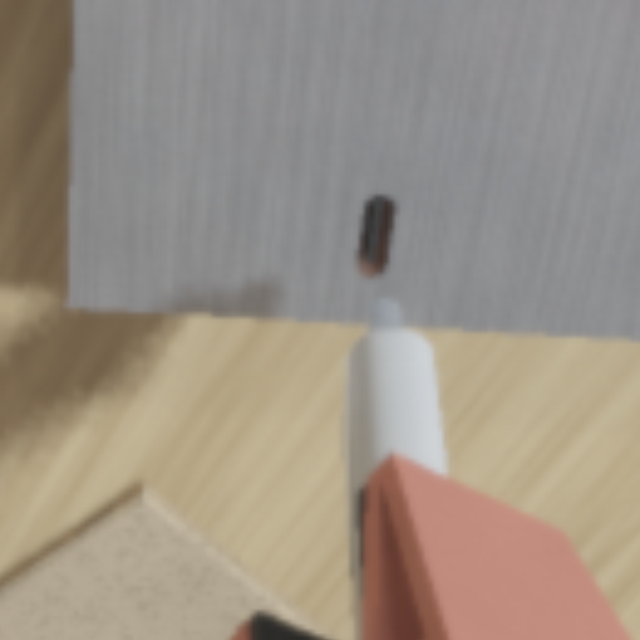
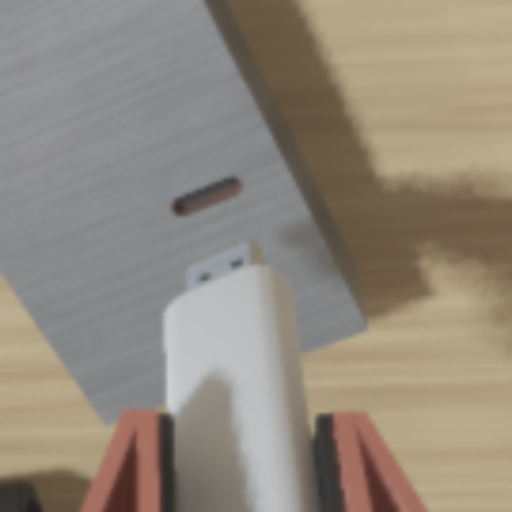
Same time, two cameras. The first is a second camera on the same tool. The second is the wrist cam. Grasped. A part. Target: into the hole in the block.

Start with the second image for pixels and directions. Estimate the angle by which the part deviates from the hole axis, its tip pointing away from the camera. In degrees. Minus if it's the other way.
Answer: 0

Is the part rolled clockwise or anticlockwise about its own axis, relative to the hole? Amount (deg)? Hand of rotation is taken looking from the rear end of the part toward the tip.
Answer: 3° anticlockwise
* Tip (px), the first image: (381, 338)
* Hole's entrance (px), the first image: (375, 237)
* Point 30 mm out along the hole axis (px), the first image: (396, 466)
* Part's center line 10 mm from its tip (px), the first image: (388, 415)
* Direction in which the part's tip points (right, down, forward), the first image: [0.00, -0.67, 0.74]
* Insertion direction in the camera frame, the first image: [0.00, -0.67, 0.74]
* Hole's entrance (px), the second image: (207, 197)
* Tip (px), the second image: (224, 260)
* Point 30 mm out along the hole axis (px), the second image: (219, 374)
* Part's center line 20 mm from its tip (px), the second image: (234, 386)
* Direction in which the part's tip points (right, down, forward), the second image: [0.00, -0.67, 0.74]
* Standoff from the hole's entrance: 12.4 mm
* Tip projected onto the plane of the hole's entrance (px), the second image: (218, 192)
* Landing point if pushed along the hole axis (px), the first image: (373, 250)
